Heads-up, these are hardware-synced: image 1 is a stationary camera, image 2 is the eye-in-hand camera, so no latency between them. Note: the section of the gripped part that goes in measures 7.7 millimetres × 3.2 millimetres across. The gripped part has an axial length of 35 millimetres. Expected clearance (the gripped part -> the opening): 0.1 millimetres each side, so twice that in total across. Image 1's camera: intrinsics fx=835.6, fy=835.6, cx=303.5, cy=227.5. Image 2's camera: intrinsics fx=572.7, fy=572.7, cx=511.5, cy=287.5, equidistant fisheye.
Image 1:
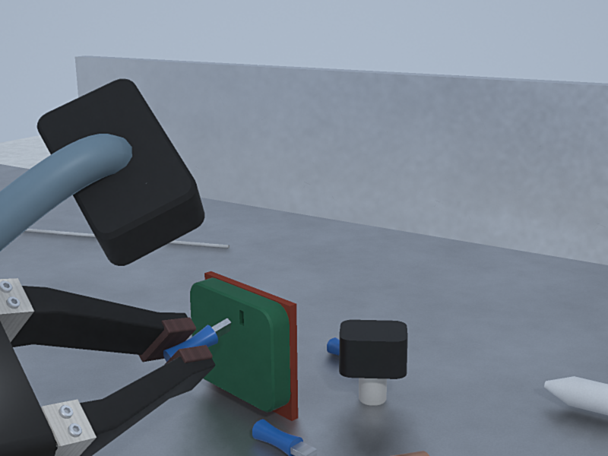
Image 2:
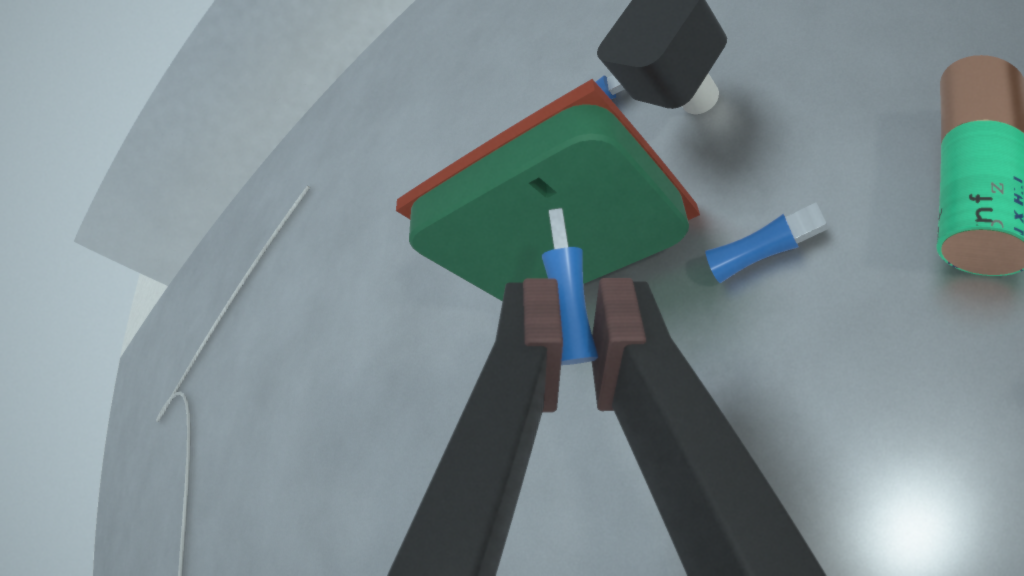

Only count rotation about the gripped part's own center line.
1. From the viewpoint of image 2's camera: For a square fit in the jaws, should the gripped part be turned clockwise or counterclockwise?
clockwise

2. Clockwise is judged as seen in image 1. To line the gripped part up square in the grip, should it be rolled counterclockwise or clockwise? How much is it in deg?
clockwise, 7.1°

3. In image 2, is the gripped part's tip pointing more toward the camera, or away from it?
away

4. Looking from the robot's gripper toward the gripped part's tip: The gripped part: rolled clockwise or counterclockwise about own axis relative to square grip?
counterclockwise
